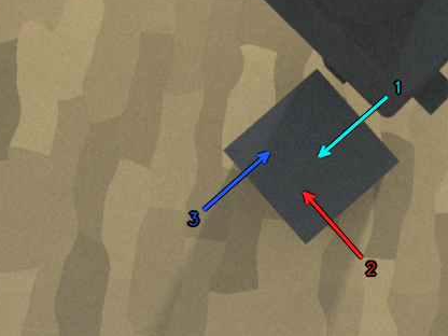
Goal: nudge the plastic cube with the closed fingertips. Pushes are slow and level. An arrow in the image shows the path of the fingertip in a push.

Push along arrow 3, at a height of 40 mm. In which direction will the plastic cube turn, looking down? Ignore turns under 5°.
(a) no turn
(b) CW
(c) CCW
b
